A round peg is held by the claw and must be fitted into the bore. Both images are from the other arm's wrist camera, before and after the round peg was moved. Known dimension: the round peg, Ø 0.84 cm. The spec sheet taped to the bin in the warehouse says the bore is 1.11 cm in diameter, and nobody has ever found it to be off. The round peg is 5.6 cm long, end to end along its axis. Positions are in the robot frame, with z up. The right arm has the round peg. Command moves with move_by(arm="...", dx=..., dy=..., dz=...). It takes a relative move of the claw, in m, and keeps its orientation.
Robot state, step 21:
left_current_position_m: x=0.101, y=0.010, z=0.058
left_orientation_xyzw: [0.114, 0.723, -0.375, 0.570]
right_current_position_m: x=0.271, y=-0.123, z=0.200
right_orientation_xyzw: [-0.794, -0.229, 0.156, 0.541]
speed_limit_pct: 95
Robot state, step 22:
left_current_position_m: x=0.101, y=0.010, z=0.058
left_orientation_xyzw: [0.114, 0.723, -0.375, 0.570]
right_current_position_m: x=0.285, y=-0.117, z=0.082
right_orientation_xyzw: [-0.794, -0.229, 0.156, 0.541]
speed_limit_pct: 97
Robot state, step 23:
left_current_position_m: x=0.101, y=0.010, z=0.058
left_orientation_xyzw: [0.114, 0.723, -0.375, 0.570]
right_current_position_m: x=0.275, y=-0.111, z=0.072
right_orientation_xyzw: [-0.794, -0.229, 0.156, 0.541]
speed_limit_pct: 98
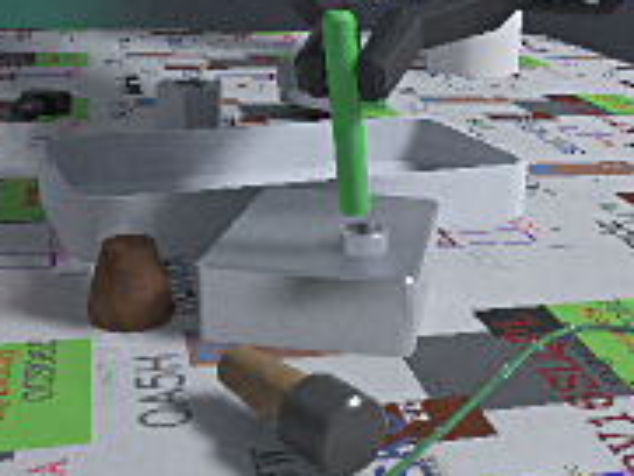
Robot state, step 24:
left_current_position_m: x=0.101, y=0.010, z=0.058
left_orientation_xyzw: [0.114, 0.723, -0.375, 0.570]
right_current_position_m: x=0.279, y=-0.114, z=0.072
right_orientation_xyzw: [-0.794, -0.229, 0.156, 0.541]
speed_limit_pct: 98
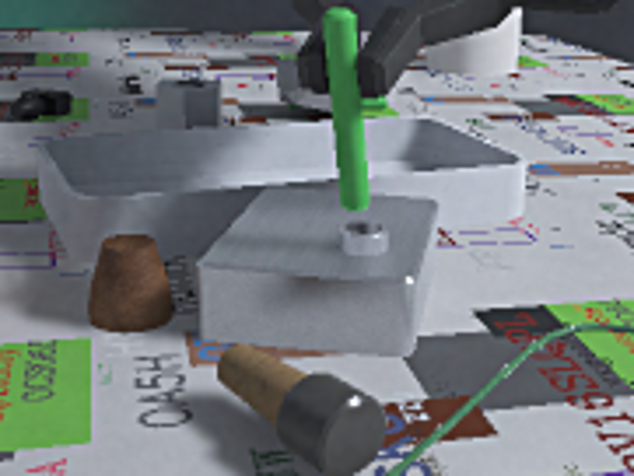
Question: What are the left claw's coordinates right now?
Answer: x=0.101, y=0.010, z=0.058

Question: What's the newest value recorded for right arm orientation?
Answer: [-0.794, -0.229, 0.156, 0.541]

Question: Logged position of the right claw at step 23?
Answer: x=0.275, y=-0.111, z=0.072
